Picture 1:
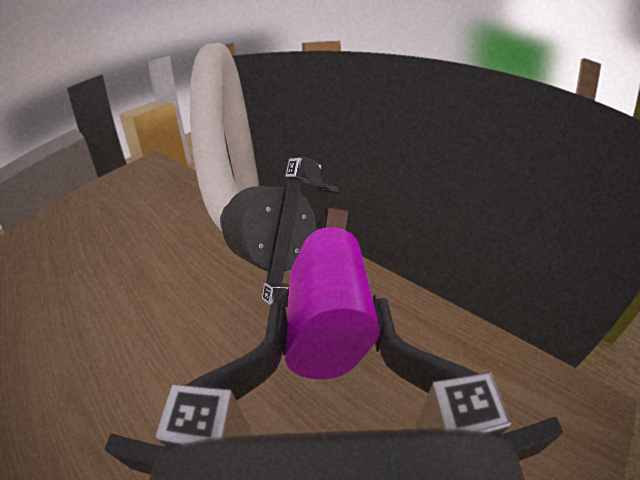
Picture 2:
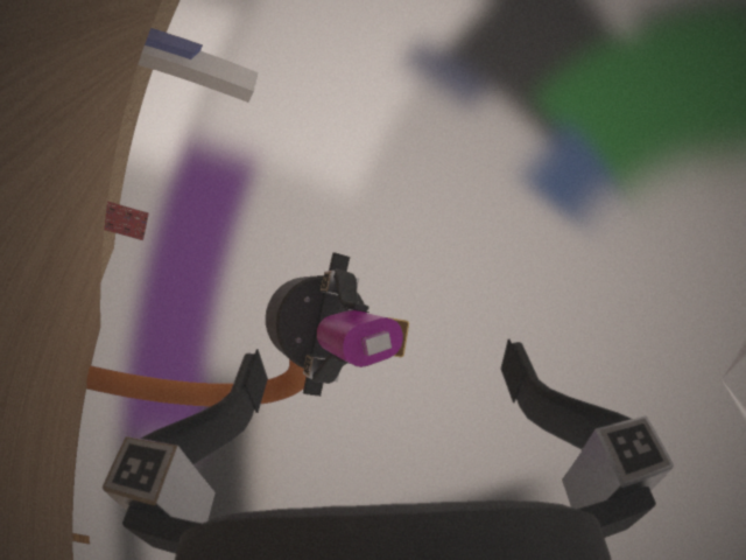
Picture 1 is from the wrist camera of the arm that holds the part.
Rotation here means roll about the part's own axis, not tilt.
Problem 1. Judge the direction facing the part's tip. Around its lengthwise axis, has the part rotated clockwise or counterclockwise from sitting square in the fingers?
counterclockwise

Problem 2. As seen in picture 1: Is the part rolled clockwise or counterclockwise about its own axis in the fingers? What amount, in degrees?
26° clockwise

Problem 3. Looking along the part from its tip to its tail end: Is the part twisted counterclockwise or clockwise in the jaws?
counterclockwise

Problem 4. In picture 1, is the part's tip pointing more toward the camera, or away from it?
away

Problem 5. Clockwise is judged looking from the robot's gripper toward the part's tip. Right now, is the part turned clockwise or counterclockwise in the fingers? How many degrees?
26° clockwise
